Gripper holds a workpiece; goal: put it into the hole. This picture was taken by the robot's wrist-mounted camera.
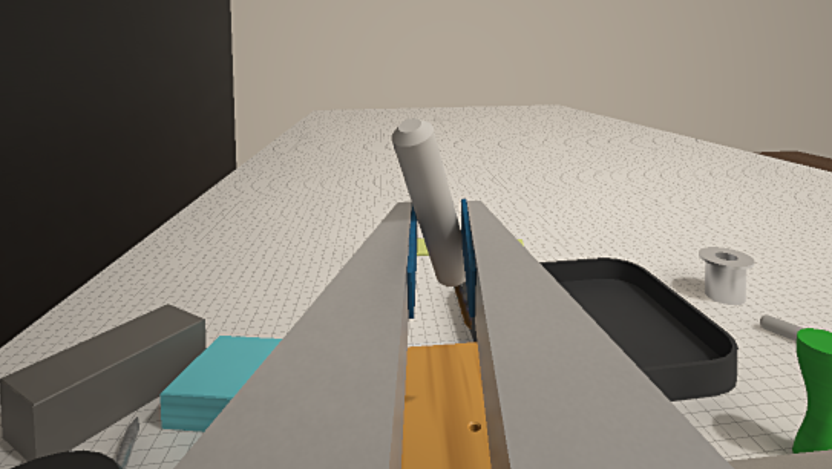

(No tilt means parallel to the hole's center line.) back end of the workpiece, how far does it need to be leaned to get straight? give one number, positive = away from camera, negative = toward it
+26.4°
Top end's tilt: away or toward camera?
toward
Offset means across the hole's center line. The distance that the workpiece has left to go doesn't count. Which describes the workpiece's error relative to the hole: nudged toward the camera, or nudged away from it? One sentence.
It's nudged away from the camera.
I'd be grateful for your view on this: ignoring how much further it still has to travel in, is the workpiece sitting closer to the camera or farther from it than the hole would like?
farther
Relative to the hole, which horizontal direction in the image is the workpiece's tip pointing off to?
Right
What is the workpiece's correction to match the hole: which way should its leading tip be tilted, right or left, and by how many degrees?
Left, 10.1 degrees
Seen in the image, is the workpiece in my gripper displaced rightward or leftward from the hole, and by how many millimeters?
Leftward, 1 mm
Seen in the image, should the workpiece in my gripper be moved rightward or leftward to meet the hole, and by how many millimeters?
Rightward, 1 mm
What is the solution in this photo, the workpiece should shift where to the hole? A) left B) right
B
